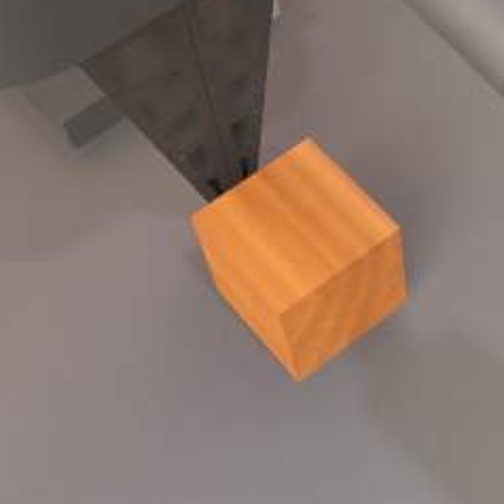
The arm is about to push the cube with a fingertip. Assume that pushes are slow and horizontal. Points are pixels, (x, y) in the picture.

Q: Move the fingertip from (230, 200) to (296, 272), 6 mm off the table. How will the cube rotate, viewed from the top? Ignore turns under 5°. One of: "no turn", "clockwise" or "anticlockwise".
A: no turn
